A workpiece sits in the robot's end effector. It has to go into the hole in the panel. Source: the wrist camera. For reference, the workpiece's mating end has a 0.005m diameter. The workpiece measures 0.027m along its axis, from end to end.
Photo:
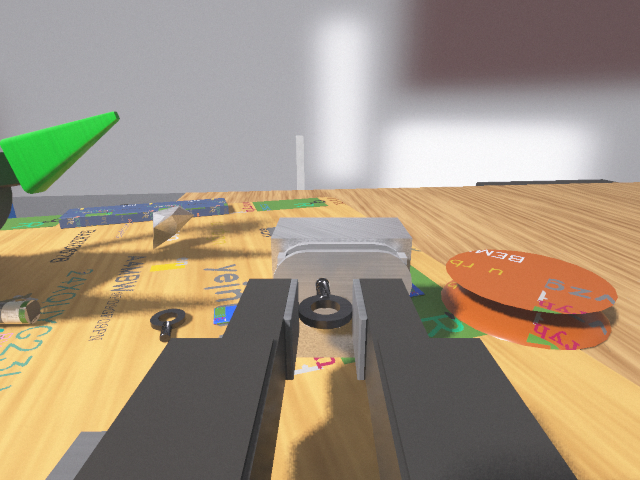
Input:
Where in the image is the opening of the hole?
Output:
[322, 284]

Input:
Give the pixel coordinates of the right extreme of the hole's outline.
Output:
[329, 284]

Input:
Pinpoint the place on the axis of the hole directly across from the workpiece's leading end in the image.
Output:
[322, 293]

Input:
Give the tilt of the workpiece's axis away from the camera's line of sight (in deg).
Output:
26°

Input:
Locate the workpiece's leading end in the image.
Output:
[322, 286]

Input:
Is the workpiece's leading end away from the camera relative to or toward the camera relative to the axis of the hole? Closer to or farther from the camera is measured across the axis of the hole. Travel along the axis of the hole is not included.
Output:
toward

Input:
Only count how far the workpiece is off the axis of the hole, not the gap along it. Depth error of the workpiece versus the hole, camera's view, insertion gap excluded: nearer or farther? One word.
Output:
nearer

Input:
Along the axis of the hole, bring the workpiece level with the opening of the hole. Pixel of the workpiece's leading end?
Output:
[322, 277]

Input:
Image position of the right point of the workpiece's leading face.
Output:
[329, 286]

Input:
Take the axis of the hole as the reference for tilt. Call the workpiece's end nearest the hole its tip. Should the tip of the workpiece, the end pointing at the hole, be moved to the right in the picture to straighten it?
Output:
Yes

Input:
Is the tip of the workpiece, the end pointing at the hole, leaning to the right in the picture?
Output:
No

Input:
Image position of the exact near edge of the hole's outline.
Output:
[322, 278]

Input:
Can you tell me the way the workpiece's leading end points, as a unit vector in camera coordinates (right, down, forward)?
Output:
[-0.06, -0.30, 0.95]
